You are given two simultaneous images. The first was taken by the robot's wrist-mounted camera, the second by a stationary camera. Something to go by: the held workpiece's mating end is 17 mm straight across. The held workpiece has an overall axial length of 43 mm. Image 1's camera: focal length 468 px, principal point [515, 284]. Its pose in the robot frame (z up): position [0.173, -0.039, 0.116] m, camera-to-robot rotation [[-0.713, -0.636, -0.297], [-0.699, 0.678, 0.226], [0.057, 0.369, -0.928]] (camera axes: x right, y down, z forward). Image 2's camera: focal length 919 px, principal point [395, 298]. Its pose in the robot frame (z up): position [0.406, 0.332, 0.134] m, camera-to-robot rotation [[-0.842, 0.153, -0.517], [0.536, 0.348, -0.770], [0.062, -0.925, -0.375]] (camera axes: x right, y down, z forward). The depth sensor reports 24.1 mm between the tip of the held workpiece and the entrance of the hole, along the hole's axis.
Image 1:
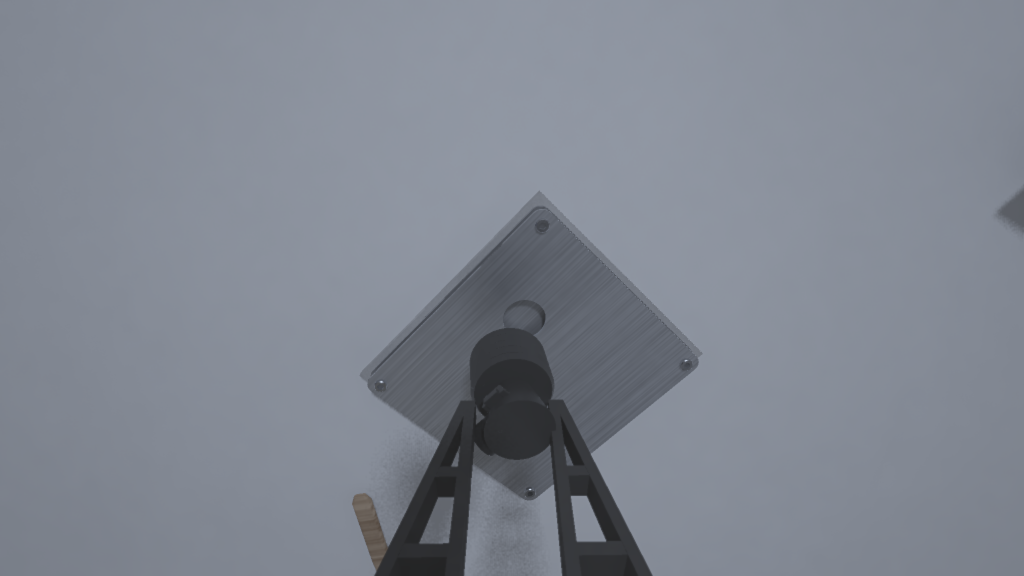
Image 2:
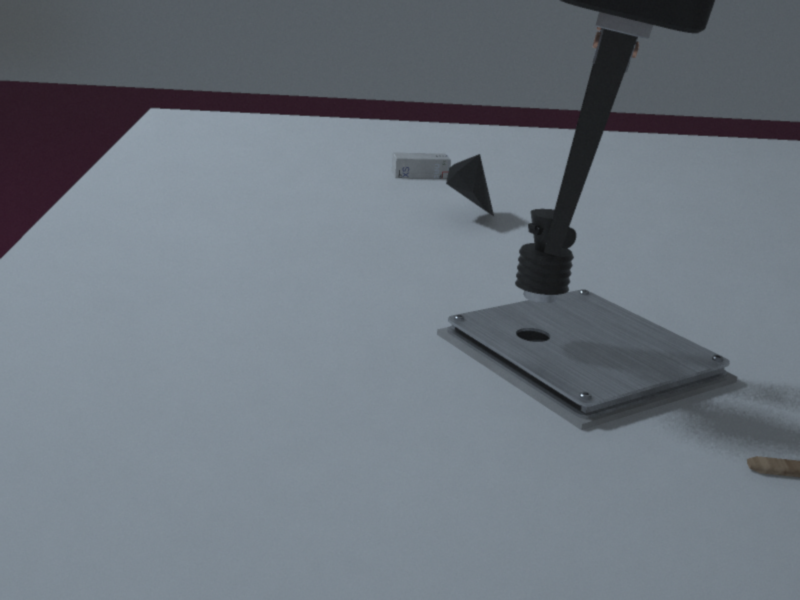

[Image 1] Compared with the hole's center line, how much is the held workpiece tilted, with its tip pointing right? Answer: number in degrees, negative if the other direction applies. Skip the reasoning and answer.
-3
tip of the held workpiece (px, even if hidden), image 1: [506, 353]
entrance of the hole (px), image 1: [524, 319]
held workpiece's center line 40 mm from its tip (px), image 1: [519, 424]
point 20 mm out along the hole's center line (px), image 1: [528, 343]
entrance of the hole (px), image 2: [533, 334]
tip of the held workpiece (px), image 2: [540, 297]
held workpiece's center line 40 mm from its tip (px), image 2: [550, 219]
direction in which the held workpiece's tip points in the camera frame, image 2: [-0.07, 0.94, 0.33]
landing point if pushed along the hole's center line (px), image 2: [534, 341]
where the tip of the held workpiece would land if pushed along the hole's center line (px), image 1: [504, 323]

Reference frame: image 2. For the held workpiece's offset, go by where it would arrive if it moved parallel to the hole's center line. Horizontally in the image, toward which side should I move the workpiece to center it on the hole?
The left.

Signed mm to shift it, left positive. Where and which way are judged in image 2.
1 mm
